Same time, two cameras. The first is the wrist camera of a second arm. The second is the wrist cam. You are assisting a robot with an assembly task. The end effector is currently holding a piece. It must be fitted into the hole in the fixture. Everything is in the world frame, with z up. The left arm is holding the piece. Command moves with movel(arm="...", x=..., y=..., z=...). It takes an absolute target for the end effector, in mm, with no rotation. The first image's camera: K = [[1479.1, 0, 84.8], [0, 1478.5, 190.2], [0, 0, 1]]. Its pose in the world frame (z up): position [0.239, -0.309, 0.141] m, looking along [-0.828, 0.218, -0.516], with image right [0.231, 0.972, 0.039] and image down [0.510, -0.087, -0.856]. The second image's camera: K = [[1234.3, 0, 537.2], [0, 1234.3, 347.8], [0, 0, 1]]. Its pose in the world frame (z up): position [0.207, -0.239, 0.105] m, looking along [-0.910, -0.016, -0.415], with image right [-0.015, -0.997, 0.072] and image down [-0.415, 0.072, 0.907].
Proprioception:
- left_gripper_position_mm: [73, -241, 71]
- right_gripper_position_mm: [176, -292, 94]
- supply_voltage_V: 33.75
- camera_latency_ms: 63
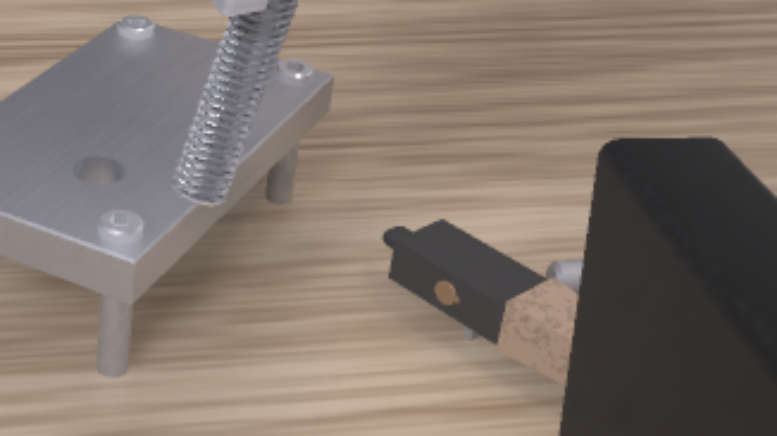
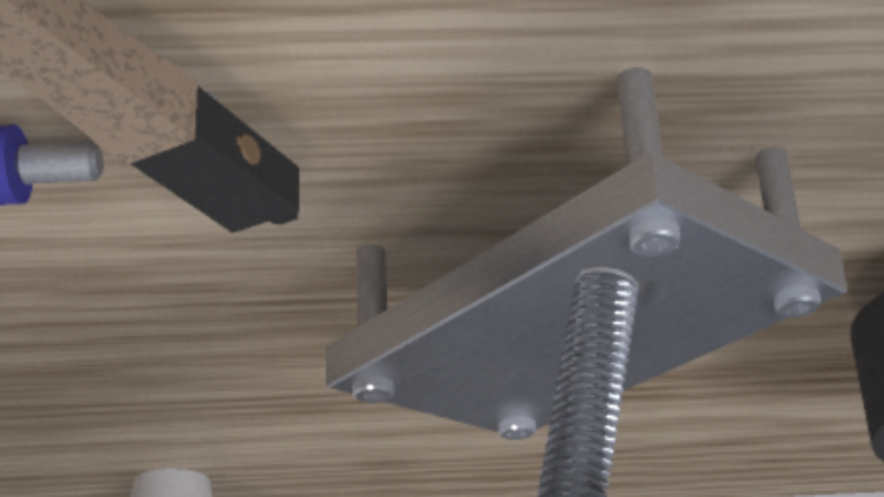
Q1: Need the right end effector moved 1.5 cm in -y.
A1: movel(arm="right", x=176, y=-307, z=94)
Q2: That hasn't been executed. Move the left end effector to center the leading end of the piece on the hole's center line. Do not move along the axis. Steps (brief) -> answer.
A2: Now at [73, -241, 71]
Move by [-28, -7, 0]
x: 73 - 28 = 45
y: -241 - 7 = -248
z: 71 + 0 = 71
Answer: movel(arm="left", x=45, y=-248, z=71)
